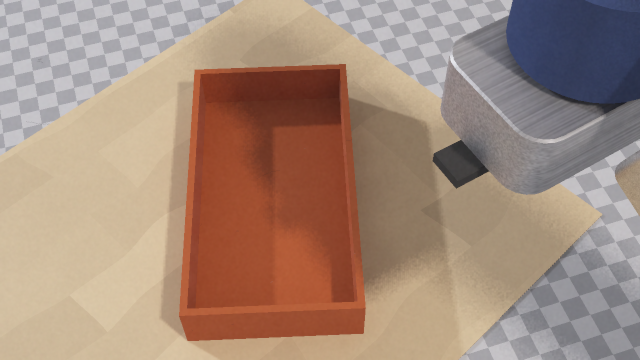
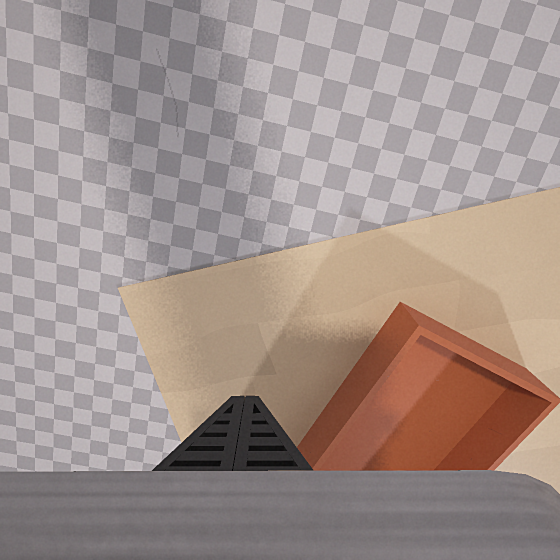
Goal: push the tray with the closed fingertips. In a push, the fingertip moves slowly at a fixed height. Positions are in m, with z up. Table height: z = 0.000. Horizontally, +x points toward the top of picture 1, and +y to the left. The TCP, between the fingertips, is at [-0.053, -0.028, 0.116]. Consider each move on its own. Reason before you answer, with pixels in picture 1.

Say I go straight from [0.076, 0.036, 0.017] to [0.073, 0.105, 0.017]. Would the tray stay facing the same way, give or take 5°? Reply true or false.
Center of mass: [273, 197]
Path: [381, 101] to [274, 105]
Looking along the push, its line passes 0.067 m right of the center of mass.
Pushing on the right turns it counterclockwise.
Answer: false

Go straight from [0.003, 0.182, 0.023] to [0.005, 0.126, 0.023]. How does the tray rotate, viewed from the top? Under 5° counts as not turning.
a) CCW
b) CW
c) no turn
Center of mass: [273, 197]
Path: [140, 189] to [235, 186]
The line of the push goes through the center of mass.
That leaves almost no lever to turn it.
Answer: c
